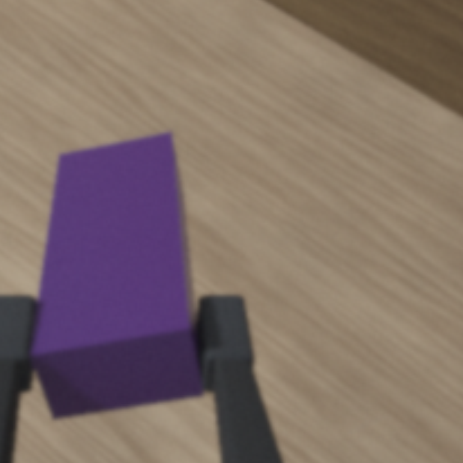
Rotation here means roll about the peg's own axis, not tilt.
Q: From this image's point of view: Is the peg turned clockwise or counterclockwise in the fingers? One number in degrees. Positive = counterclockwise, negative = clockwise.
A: 13

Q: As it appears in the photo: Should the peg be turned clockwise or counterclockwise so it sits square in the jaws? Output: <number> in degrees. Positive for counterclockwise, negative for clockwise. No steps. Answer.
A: -13

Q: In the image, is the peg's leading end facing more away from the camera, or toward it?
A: away
